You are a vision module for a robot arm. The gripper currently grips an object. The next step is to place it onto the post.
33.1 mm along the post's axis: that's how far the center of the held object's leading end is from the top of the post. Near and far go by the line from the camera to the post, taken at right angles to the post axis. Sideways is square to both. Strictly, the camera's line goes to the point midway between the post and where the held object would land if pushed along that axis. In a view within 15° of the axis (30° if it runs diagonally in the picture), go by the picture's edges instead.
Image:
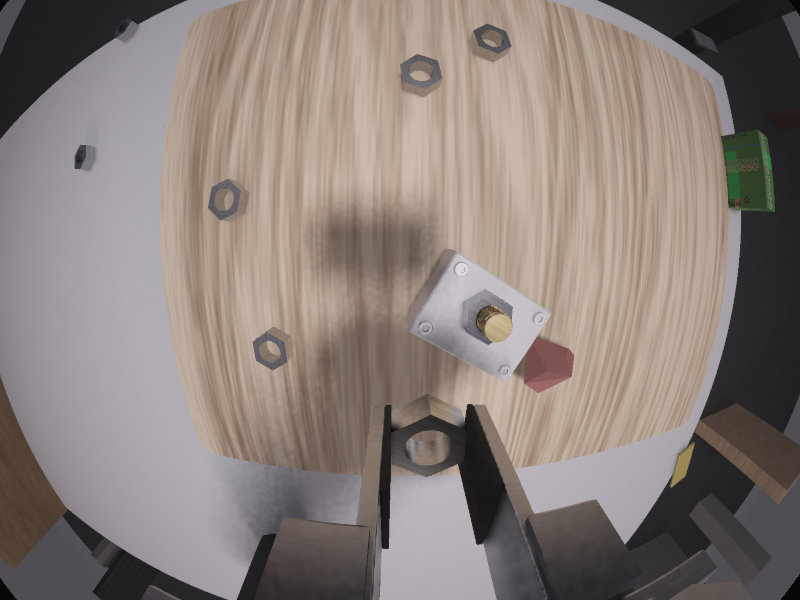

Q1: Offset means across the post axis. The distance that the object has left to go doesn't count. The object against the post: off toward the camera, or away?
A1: away
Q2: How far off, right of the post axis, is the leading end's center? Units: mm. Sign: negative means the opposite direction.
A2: -35.0
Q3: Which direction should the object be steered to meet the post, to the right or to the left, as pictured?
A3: It should be steered to the right.
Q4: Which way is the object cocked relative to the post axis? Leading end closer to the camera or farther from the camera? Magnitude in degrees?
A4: 1° closer
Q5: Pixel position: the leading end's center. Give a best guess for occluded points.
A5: (425, 425)
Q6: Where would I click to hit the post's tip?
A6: (498, 328)
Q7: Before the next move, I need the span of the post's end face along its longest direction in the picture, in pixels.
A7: 31
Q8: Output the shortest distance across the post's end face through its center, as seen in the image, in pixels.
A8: 27
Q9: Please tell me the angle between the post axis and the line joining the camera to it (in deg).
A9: 26
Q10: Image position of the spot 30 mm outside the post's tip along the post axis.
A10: (530, 359)
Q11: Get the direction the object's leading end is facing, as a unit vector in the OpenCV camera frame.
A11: [0.00, -0.22, 0.98]
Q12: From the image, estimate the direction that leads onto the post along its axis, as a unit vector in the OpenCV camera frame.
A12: [0.00, -0.20, 0.98]
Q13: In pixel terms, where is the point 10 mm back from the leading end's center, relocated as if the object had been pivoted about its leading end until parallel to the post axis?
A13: (428, 447)
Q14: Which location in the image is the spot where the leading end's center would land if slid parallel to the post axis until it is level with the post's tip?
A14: (418, 374)
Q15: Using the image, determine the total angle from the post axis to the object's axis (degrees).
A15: 1
